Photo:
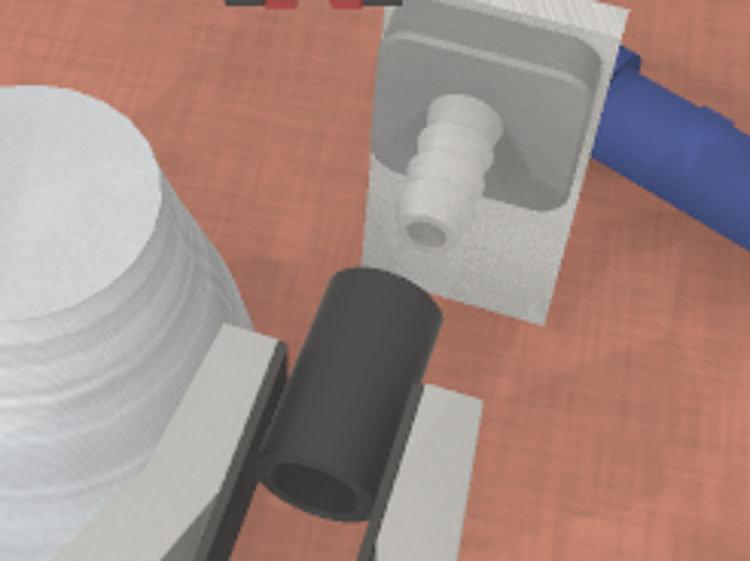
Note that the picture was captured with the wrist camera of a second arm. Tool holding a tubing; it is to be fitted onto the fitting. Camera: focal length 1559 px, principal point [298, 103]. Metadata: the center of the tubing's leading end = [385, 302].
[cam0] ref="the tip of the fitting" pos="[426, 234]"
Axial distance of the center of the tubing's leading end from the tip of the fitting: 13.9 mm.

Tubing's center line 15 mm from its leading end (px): [347, 403]
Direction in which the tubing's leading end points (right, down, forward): [0.34, -0.74, 0.58]
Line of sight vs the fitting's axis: 55.8°
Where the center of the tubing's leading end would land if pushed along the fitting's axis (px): [415, 216]
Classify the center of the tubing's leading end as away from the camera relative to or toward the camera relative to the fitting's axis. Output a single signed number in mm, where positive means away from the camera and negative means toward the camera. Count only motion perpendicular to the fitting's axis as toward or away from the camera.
-3.1
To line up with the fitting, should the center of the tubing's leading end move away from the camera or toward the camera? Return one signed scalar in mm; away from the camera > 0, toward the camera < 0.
+3.1
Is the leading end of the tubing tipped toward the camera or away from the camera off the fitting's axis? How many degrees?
1.7° toward
